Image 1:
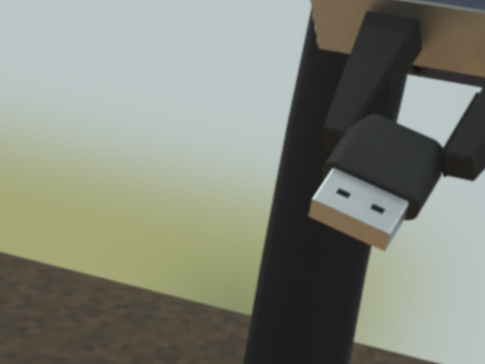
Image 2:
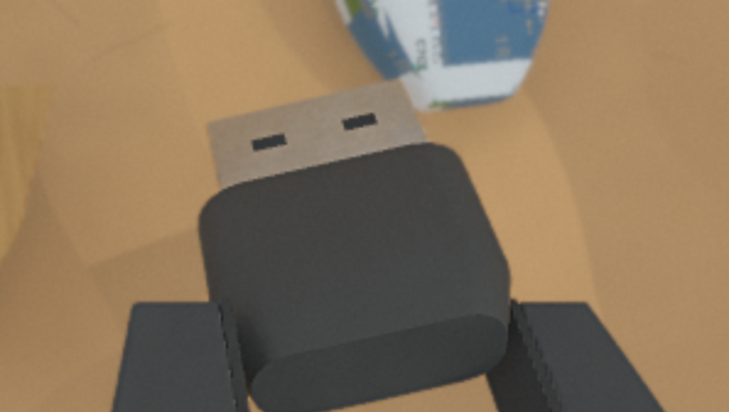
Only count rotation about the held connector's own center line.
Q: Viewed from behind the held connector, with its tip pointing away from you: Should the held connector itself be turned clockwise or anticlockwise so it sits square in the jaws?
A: Clockwise
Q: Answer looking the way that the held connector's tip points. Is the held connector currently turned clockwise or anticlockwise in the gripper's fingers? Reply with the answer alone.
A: Anticlockwise
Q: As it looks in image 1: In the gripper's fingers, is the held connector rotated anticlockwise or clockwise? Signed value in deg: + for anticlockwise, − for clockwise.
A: -17.3
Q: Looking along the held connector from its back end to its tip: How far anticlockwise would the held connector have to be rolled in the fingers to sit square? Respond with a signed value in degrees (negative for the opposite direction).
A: -17.3
